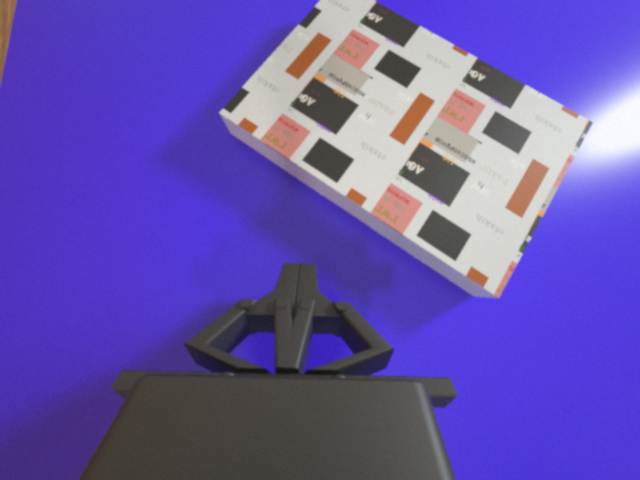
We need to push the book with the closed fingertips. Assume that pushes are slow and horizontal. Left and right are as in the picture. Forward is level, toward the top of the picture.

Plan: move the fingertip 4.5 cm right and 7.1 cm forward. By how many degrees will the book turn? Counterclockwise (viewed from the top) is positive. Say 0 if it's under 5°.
0

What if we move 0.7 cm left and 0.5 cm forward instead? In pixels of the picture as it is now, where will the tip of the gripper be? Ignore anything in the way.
(286, 262)

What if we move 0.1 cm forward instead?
(299, 270)
